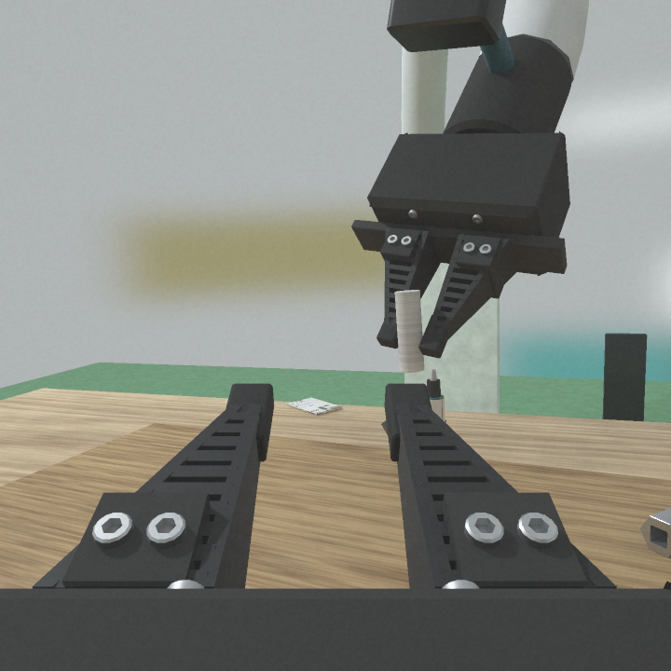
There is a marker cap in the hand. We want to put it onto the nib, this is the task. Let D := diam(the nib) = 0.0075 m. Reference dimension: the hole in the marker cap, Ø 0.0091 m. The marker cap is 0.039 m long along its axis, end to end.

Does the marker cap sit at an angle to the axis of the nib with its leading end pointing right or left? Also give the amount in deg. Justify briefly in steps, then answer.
Leading end at (412, 370)
30 mm back along its center line: (408, 308)
If it were straight, that would be at (410, 308)
The difference has a component of 2.4 px left
At about 2.1 px/mm, that's 2.4 / 2.1 = 1.1 mm
Its upper end leans asin(1.1 / 30) = 2° that way, so its leading end points right
=> 2 degrees right
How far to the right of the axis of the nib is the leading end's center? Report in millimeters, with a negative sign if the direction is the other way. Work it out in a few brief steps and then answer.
Leading end at (412, 370), nib at (433, 369)
Gap along the axis ≈ 4.0 mm
Pushed straight on, it lands at (412, 377)
Its miss has a component of 21.2 px left
Scale that way ≈ 2.0 px/mm
Offset = 21.2 / 2.0 = 10.6 mm
=> -10.6
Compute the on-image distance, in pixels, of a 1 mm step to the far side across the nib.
0.4
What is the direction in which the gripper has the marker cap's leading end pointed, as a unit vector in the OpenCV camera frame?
[0.08, 0.99, 0.14]
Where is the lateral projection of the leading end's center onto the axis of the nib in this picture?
(433, 361)
